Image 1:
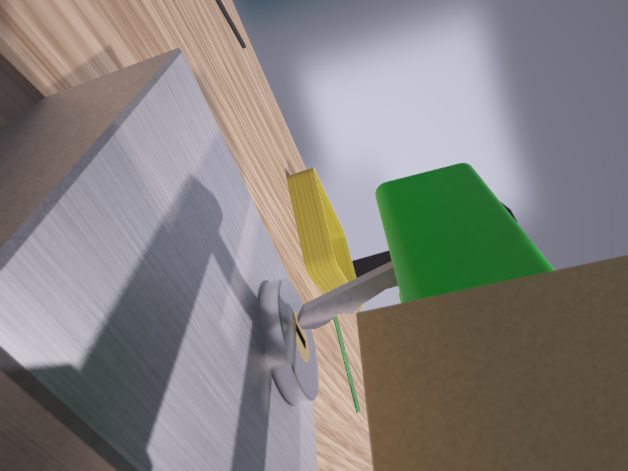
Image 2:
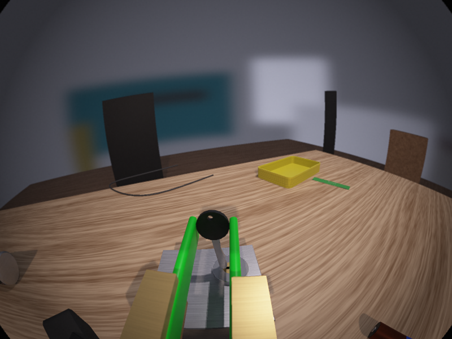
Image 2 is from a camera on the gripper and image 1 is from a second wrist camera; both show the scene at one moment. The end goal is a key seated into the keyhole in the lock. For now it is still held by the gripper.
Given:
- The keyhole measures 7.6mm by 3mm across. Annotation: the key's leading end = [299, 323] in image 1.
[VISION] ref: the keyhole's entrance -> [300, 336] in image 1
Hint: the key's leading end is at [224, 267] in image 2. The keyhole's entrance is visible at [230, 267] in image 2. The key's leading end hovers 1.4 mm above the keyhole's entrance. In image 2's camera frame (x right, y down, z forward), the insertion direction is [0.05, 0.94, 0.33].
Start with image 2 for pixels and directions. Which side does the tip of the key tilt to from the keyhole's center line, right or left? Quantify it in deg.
8° right
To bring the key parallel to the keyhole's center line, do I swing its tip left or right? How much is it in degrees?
8° left
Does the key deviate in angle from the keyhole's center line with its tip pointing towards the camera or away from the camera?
Towards
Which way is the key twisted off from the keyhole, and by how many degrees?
Clockwise, 6°
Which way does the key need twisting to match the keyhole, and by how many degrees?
Counterclockwise, 6°
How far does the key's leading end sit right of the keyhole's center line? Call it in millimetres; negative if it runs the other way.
-5.0
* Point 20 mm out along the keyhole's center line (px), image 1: [375, 317]
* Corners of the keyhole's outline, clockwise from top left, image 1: [295, 322], [305, 341], [305, 350], [296, 331]
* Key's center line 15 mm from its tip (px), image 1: [352, 296]
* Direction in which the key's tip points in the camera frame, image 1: [-0.89, 0.45, 0.11]
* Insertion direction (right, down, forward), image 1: [-0.95, 0.28, 0.14]
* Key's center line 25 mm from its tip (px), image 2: [218, 246]
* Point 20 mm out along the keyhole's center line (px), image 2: [229, 252]
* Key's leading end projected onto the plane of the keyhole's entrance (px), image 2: [224, 268]
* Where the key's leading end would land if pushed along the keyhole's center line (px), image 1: [294, 324]
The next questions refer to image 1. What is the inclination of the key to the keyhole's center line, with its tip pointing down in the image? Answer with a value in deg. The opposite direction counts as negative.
11
